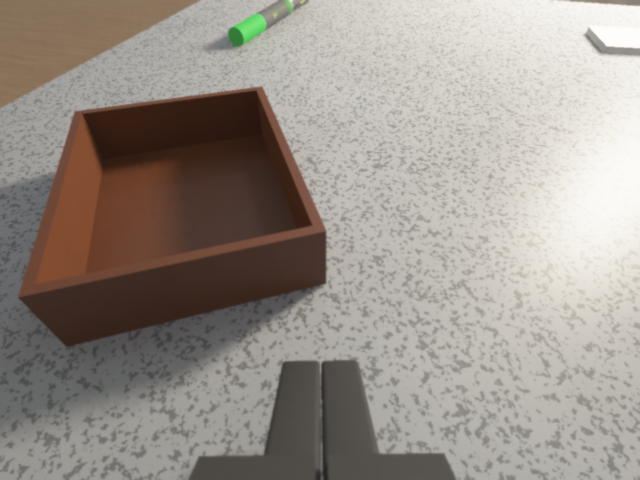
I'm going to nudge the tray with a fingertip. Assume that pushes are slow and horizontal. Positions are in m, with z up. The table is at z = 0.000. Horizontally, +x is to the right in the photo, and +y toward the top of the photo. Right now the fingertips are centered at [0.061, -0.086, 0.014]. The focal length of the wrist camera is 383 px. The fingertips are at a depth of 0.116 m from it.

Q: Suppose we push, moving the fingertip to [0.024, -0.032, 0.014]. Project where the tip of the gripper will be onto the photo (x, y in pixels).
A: [227, 245]

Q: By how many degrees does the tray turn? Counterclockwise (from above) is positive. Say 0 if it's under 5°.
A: 0
